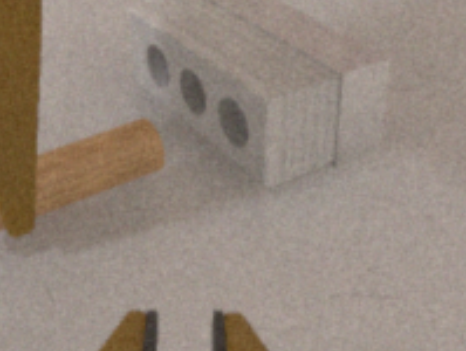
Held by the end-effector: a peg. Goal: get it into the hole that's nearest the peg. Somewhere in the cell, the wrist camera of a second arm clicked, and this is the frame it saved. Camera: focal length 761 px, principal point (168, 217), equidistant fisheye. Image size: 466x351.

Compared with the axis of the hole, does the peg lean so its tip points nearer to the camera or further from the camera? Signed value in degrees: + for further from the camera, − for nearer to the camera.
0
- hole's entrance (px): (232, 122)
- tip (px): (151, 143)
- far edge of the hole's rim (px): (221, 126)
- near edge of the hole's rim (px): (245, 118)
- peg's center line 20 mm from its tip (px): (85, 168)
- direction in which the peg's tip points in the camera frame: [0.86, -0.35, 0.37]
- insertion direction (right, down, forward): [0.87, -0.34, 0.36]
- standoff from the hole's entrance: 25.8 mm
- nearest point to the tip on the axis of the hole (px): (153, 150)
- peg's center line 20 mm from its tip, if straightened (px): (84, 167)
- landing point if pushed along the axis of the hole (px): (230, 116)
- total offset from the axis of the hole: 1.9 mm
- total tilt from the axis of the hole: 0°
